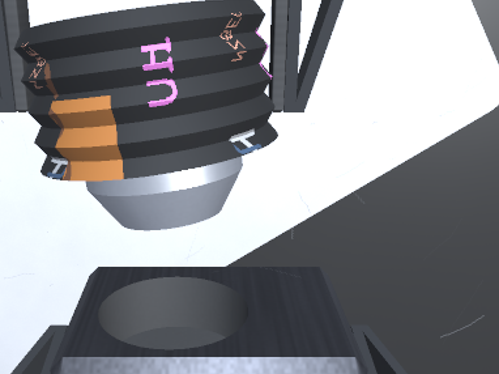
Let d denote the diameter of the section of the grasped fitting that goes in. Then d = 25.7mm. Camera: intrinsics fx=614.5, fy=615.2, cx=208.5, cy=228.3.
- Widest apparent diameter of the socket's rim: 150 px
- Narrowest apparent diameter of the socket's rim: 72 px
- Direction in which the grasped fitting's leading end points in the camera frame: [0.13, 0.95, 0.28]
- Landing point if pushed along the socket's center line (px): (173, 308)
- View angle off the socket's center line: 62 degrees
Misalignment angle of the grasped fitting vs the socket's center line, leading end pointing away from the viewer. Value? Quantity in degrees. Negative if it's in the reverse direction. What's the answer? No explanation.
-5
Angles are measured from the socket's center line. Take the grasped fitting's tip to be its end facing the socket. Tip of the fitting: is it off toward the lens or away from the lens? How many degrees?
Toward the lens, 5°
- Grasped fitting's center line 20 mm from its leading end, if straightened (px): (168, 93)
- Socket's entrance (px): (173, 309)
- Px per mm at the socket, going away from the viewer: 2.7
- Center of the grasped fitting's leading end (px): (171, 214)
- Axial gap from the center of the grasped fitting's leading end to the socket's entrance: 17.8 mm
